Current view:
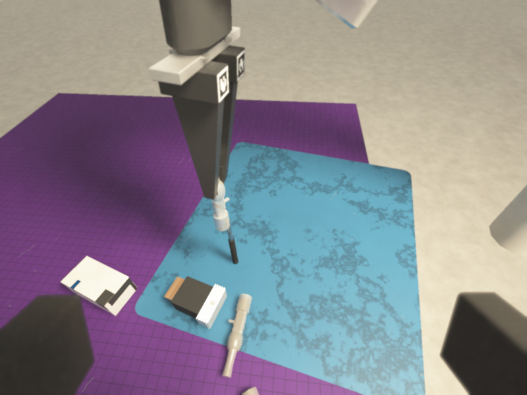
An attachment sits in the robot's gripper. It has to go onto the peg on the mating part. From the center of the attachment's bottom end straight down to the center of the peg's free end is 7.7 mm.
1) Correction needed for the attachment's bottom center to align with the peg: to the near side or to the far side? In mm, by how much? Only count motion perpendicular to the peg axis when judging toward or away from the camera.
11.6 mm to the far side
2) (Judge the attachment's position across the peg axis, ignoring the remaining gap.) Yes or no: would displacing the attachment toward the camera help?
No
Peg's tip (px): x=227, y=220
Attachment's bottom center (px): x=222, y=225
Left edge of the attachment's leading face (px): x=215, y=227
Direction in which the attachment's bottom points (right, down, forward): [0.01, 0.72, 0.70]
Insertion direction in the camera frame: [0.02, 0.68, 0.74]
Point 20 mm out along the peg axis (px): x=225, y=208
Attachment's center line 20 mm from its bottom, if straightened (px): x=219, y=213
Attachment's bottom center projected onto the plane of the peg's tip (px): x=223, y=230
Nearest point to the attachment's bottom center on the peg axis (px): x=226, y=215
